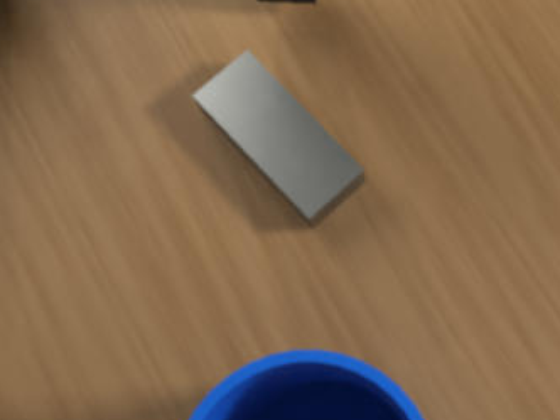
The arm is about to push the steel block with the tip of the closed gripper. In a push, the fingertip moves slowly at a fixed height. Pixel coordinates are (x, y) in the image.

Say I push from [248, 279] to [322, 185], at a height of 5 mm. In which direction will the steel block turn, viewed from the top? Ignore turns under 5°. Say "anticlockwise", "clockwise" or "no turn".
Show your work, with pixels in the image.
In the image, it goes mostly up.
The center of mass is at [280, 139].
The push's line passes right of the center of mass.
Pushing up, right of the center of mass, turns it counterclockwise.
Answer: anticlockwise
